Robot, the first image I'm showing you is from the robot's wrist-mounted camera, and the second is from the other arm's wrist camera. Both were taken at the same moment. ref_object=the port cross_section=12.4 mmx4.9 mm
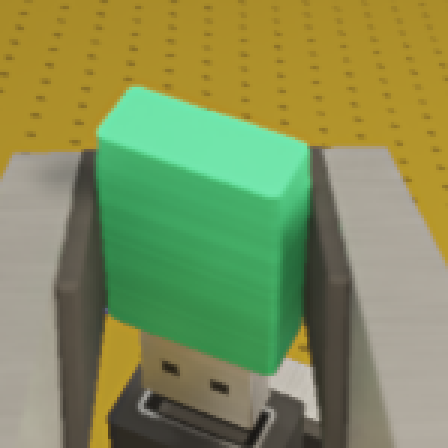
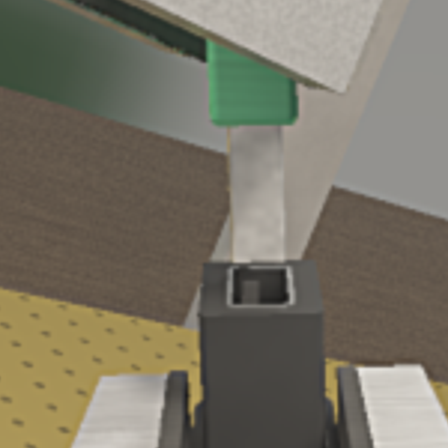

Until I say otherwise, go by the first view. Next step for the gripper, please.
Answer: It's lined up and straight, so guide it straight in.
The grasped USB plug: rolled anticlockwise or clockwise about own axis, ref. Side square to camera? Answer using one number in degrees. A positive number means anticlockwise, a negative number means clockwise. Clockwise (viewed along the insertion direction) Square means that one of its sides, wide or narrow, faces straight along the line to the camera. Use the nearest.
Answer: -27
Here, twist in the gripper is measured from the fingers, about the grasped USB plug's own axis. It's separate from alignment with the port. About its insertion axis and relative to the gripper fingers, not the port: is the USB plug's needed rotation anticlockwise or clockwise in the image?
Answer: anticlockwise
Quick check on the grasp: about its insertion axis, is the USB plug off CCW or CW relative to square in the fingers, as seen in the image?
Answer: CW
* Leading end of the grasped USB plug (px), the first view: [206, 392]
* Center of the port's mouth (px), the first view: [206, 411]
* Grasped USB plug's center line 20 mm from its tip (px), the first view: [204, 270]
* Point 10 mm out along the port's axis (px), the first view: [205, 355]
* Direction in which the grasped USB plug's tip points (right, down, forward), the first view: [-0.08, 0.69, 0.72]
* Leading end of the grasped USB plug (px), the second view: [258, 247]
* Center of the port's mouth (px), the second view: [260, 285]
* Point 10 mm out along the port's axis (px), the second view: [256, 173]
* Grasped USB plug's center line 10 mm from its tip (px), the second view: [254, 133]
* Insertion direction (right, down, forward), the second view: [0.00, 0.96, 0.29]
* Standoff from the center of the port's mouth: 3 mm
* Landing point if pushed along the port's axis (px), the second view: [259, 285]
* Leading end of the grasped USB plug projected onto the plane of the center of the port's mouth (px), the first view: [206, 411]
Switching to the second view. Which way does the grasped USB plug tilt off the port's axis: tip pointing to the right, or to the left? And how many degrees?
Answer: 0 deg
